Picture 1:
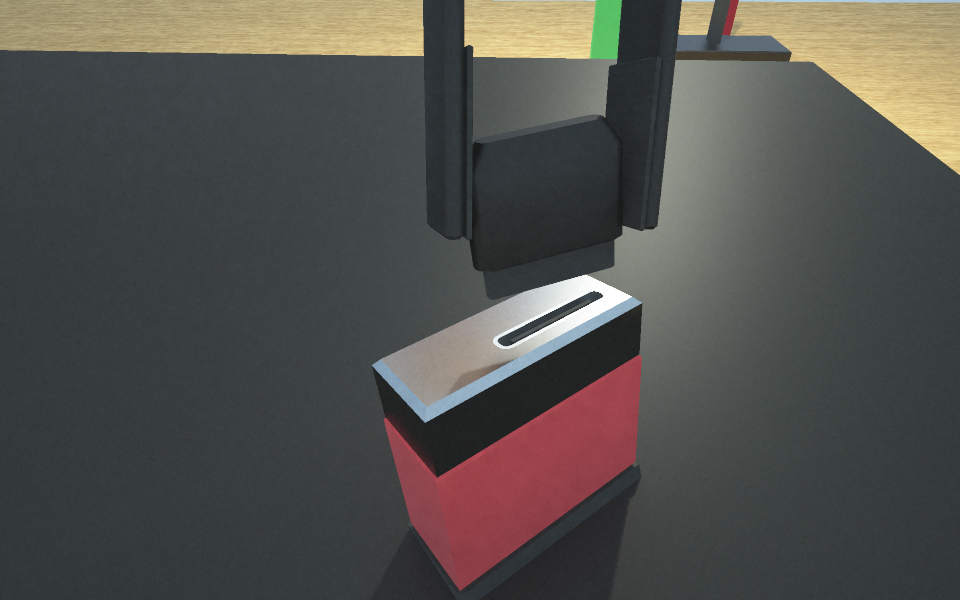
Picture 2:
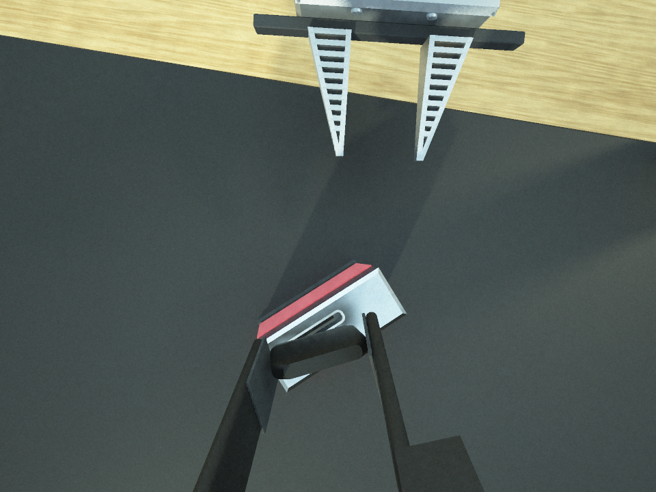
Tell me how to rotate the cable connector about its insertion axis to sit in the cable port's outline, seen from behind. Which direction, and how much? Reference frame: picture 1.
Counterclockwise, 17 degrees
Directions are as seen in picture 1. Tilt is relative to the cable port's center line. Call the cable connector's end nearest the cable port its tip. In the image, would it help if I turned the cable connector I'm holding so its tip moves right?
No
